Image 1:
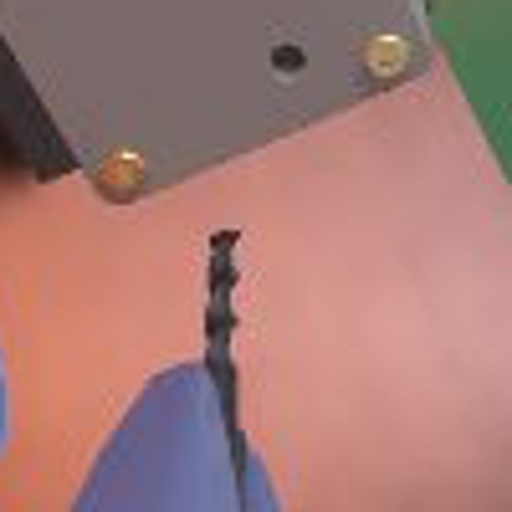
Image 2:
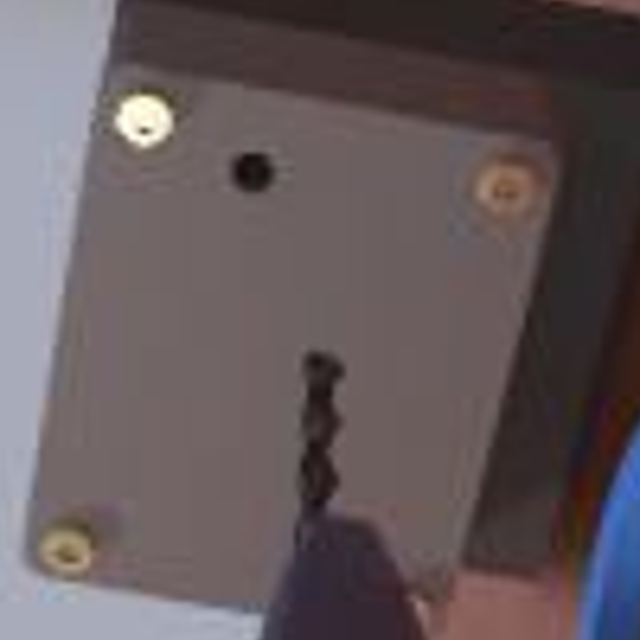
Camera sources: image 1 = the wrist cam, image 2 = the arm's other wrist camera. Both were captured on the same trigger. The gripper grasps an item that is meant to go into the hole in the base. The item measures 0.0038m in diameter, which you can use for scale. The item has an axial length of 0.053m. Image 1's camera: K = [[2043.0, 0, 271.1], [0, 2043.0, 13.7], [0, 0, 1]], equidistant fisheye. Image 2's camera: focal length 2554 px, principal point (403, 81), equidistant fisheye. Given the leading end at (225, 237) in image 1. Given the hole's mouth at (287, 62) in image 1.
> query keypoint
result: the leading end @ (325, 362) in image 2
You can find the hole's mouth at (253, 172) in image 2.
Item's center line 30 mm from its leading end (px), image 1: (219, 382)
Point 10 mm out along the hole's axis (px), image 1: (289, 96)
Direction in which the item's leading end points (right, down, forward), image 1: [0.00, -0.40, 0.92]
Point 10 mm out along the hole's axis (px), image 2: (248, 212)
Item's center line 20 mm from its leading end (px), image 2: (318, 478)
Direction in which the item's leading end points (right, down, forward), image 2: [0.00, -0.40, 0.92]
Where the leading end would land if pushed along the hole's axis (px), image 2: (333, 189)
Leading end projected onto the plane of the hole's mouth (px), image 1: (228, 87)
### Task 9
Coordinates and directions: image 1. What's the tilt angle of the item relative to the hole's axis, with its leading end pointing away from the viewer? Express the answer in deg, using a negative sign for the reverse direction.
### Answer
1
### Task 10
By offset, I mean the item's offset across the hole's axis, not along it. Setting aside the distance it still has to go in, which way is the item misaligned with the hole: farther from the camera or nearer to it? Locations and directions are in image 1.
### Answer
Farther
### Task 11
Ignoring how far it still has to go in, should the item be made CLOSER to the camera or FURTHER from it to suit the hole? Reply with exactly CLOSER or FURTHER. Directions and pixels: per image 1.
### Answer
CLOSER
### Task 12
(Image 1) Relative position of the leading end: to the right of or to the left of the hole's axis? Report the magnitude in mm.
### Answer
Left, 8 mm
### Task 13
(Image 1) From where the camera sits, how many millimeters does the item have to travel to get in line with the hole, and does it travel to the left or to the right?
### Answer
8 mm, to the right
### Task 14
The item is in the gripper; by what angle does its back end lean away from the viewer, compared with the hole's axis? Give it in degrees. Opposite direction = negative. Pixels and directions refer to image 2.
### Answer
1
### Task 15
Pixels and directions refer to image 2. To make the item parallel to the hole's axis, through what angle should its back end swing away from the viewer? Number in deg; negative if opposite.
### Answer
-1
